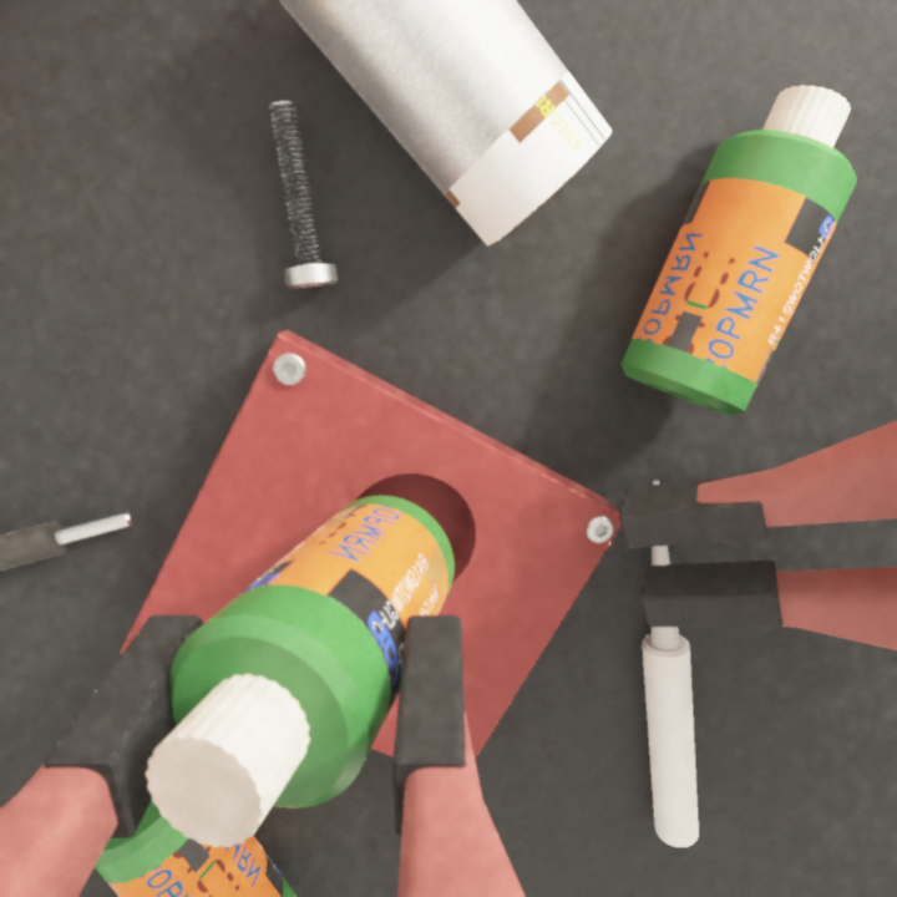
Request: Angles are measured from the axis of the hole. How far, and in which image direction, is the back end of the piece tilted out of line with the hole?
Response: 20° to the left

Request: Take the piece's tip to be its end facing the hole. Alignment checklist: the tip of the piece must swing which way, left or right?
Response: left

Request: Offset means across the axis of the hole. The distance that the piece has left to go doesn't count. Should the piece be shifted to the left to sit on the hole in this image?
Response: No

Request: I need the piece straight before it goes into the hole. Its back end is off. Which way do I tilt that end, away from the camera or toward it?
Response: Away from the camera.

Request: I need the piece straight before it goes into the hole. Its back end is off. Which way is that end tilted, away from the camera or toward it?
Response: Toward the camera.
